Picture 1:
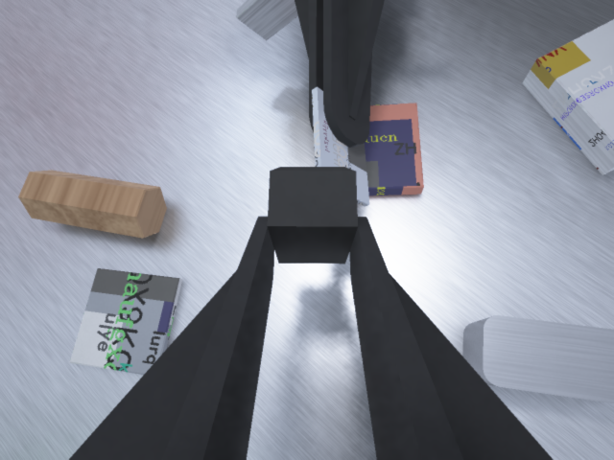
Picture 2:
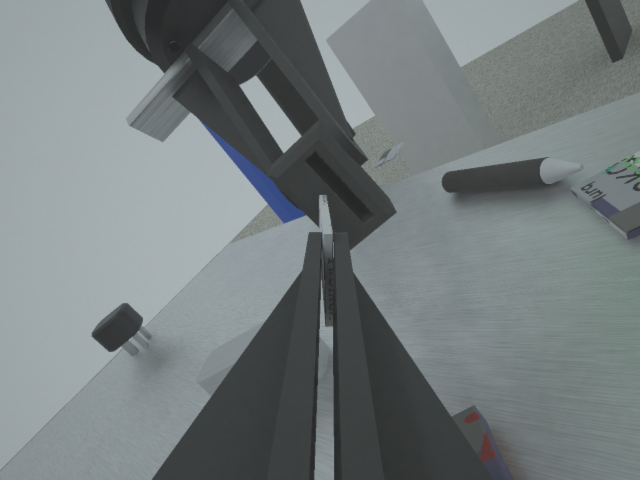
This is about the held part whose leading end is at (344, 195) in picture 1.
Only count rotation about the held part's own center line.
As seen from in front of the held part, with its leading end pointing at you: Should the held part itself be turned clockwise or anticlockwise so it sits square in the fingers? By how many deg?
Anticlockwise, 2°

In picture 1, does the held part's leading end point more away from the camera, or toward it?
Toward
